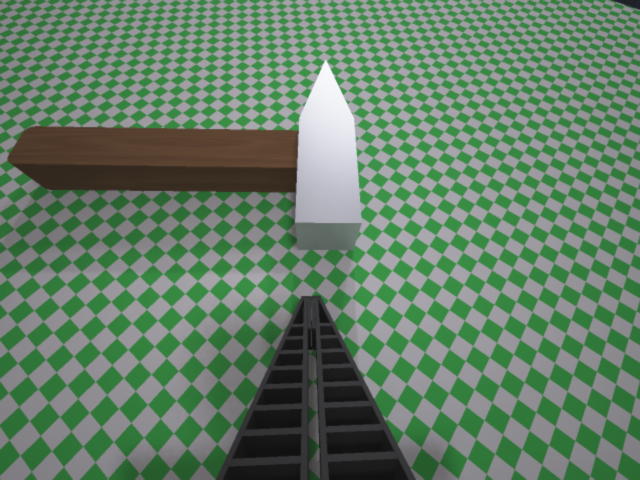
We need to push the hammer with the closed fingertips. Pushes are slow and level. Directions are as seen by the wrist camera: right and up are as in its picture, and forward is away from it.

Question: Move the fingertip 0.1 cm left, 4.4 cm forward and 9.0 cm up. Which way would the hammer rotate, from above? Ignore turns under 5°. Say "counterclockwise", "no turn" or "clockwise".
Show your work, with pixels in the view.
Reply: The push goes from [311, 305] to [312, 149].
In the view, it goes mostly up.
The center of mass is at [313, 163].
The push's line passes through the center of mass.
Pushing up, through the center of mass, slides it with almost no turn.
Answer: no turn

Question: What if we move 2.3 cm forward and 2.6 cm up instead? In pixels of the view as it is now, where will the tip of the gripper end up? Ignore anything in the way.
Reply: [312, 250]

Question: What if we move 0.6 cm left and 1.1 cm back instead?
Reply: [296, 311]

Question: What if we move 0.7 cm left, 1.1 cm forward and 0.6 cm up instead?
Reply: [298, 289]

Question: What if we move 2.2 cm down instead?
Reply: [311, 350]

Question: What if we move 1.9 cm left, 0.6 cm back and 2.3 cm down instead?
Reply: [269, 358]

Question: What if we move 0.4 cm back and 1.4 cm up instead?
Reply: [310, 278]

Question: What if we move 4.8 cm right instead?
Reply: [409, 305]
